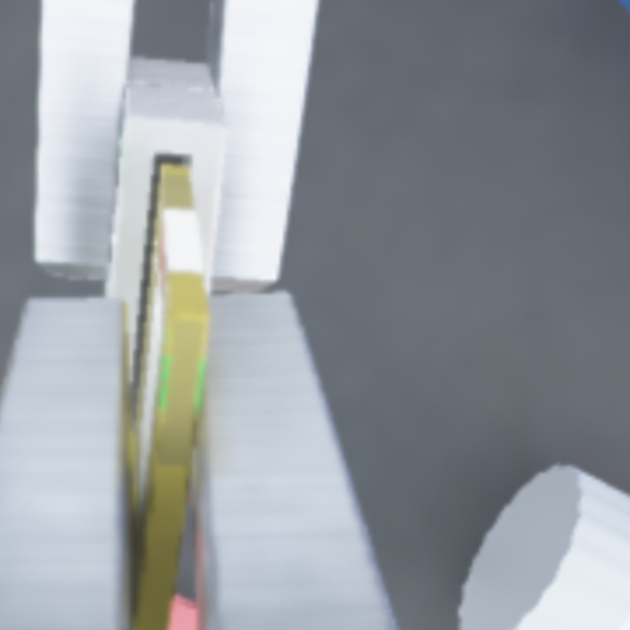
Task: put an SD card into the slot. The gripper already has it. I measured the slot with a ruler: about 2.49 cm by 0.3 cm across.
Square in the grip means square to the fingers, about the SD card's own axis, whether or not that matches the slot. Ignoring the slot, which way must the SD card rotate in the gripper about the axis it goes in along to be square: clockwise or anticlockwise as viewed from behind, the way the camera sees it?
anticlockwise
